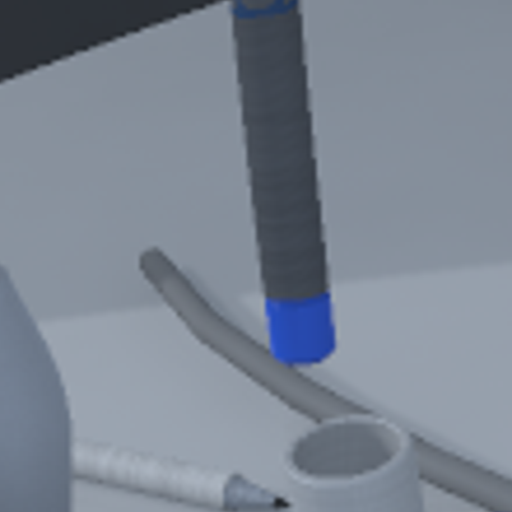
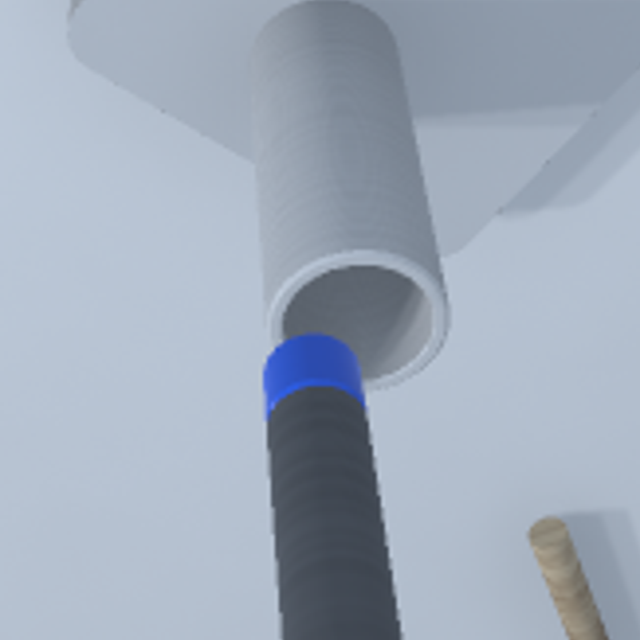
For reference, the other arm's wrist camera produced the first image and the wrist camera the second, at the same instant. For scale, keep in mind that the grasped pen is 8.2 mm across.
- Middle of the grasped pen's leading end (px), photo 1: (305, 356)
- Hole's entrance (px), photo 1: (347, 447)
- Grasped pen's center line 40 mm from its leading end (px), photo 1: (268, 38)
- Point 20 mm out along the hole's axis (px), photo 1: (322, 303)
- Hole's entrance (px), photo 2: (358, 326)
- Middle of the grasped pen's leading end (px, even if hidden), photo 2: (311, 368)
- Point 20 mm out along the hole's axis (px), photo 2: (379, 480)
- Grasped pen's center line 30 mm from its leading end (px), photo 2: (337, 599)
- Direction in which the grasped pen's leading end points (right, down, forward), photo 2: [-0.13, -0.50, 0.86]
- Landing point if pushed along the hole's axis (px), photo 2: (303, 292)
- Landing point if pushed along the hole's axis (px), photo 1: (318, 429)
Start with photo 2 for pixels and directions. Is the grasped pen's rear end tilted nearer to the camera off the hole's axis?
Yes
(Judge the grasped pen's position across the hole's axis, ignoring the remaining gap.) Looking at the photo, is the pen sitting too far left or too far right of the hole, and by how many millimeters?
Too far left, 5 mm
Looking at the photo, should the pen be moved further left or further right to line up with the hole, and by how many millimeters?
Further right, 5 mm
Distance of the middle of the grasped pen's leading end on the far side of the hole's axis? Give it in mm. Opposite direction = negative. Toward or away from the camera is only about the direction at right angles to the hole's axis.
-5
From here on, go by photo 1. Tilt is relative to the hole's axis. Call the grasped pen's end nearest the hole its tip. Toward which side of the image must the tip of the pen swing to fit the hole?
Right
